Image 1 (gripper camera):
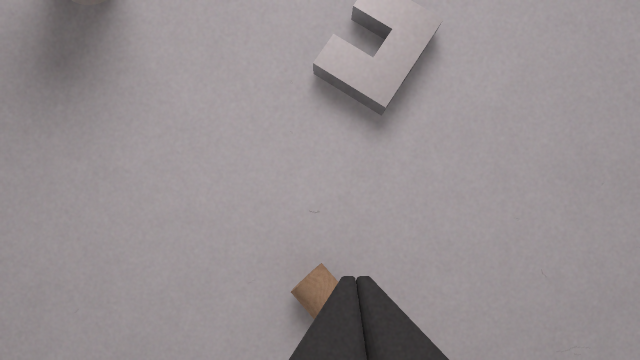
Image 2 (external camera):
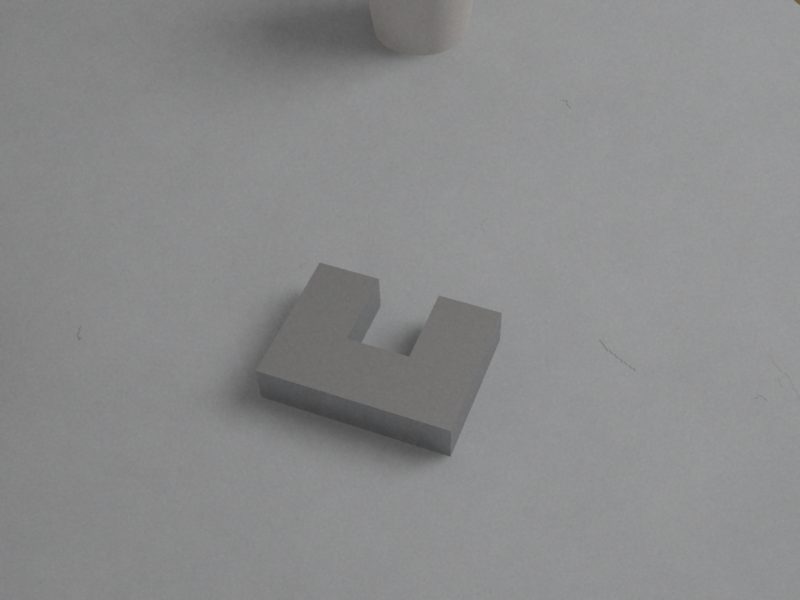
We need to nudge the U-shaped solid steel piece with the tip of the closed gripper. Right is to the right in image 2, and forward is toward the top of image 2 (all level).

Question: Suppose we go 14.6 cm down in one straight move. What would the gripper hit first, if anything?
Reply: Nothing
